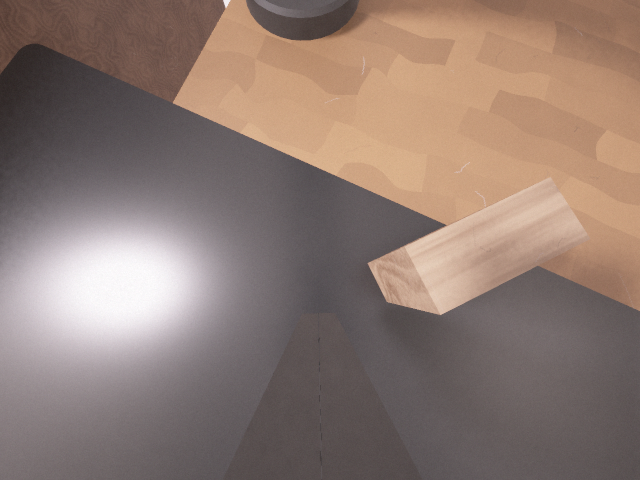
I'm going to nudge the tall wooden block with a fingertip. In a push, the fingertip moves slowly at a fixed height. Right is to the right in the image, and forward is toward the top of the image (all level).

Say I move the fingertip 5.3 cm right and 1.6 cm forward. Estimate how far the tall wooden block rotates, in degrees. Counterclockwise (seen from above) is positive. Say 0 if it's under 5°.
11

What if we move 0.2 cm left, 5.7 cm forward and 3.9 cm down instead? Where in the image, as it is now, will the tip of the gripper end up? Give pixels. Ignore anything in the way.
(315, 216)

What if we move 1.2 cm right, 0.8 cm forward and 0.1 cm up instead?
(347, 303)
